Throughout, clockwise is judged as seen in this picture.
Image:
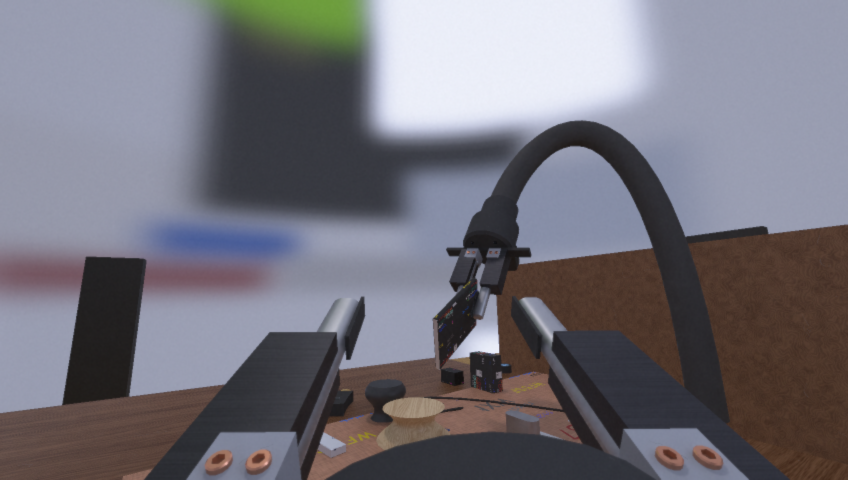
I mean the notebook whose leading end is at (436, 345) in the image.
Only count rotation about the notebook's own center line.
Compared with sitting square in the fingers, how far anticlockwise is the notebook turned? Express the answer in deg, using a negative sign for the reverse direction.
-13
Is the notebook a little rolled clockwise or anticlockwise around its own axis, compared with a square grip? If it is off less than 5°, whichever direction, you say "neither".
clockwise
